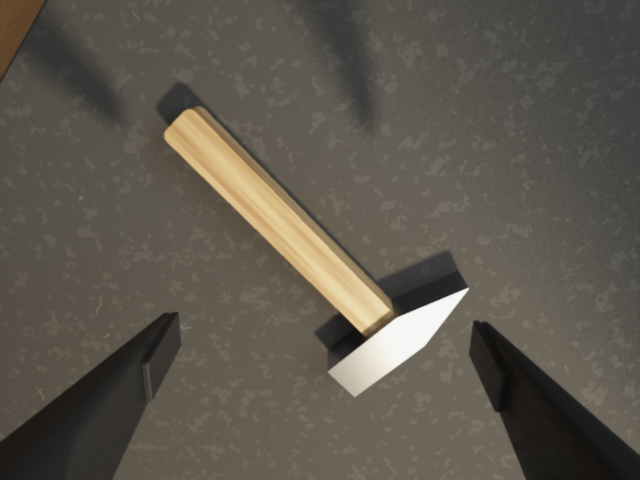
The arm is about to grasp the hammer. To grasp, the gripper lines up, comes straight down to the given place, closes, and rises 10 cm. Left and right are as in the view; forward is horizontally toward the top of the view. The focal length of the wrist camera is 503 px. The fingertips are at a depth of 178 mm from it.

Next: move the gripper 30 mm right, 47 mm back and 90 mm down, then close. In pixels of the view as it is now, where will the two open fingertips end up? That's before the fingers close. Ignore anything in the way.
(287, 321) and (473, 326)

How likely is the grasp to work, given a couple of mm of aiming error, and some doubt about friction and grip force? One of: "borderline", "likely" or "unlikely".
likely

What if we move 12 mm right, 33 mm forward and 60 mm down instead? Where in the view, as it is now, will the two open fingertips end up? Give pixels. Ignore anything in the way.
(237, 194) and (470, 200)

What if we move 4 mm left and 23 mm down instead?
(187, 298) and (445, 306)

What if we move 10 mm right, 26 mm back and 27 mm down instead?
(228, 349) and (472, 357)

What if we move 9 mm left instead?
(155, 328) and (445, 336)

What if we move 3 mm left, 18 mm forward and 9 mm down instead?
(173, 273) and (459, 281)

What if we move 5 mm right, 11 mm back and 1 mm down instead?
(196, 354) and (479, 363)

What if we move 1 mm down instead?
(180, 326) and (468, 335)

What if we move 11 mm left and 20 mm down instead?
(167, 301) and (429, 309)
